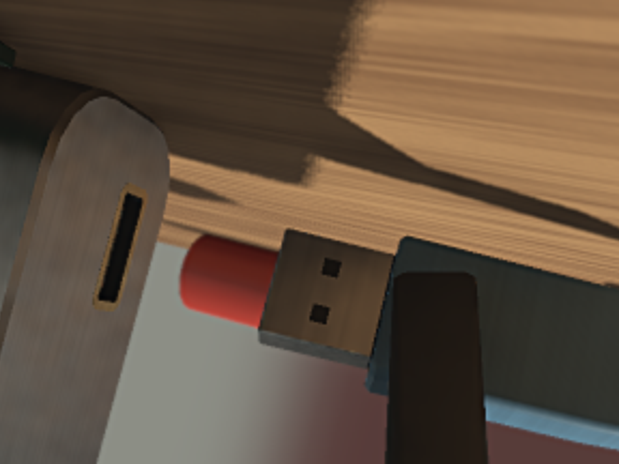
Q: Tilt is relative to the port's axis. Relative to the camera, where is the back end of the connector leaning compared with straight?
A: Away from the camera
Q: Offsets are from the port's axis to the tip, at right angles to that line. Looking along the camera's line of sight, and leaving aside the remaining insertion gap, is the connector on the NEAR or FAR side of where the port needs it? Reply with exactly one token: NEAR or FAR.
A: NEAR
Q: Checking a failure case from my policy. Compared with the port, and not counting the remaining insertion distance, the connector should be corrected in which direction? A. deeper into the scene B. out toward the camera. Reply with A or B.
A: A
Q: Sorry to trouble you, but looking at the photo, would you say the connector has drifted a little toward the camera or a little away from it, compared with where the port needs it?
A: toward
